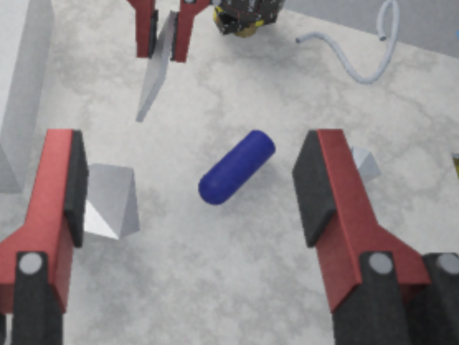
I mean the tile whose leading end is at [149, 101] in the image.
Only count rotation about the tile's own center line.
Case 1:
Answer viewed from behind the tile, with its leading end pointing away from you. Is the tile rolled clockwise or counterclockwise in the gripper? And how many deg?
17° counterclockwise
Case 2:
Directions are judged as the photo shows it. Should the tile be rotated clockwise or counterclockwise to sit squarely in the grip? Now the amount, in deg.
17° counterclockwise
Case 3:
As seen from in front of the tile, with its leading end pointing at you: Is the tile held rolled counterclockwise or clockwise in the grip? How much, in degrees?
17° clockwise
